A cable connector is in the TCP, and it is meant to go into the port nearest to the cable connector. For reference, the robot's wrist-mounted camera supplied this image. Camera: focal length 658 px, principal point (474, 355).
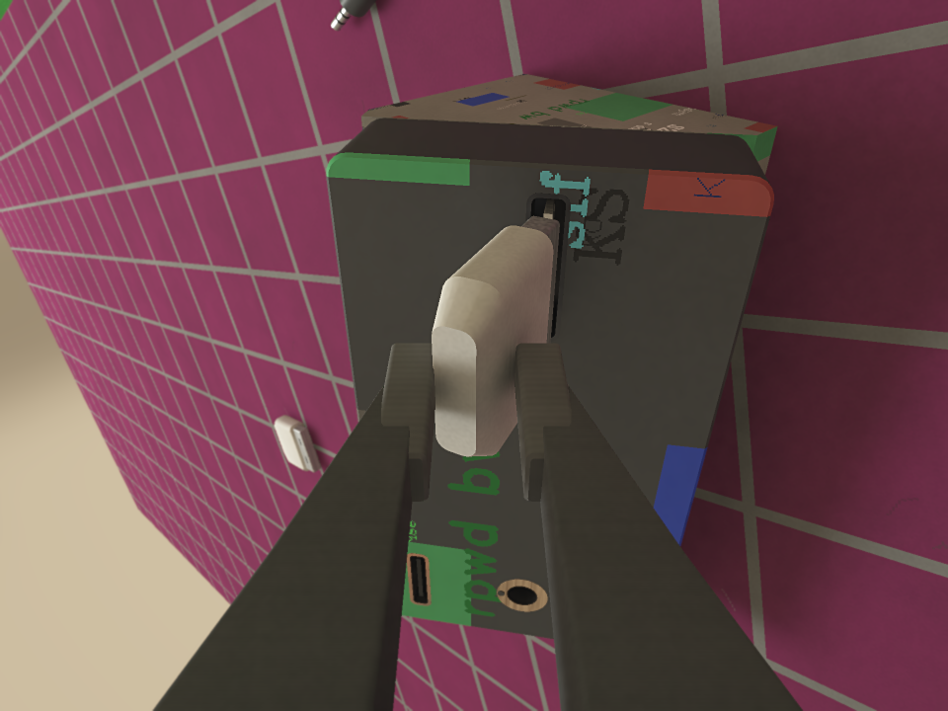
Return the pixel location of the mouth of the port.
(544, 272)

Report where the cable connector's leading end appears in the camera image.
(540, 291)

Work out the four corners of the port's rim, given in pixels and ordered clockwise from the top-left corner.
(531, 197), (566, 199), (554, 338), (524, 335)

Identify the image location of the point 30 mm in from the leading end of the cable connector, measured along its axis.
(468, 378)

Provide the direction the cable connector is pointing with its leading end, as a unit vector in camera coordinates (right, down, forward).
[0.44, -0.51, 0.74]

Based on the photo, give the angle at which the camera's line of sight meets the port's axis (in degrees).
27.5°

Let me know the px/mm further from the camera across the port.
4.6

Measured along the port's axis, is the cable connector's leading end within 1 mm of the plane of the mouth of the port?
no

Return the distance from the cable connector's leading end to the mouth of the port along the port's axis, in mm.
7.3 mm

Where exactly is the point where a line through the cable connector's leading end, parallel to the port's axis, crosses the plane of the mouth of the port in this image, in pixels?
(543, 273)

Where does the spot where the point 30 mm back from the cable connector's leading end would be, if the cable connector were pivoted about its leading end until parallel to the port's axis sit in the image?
(522, 389)
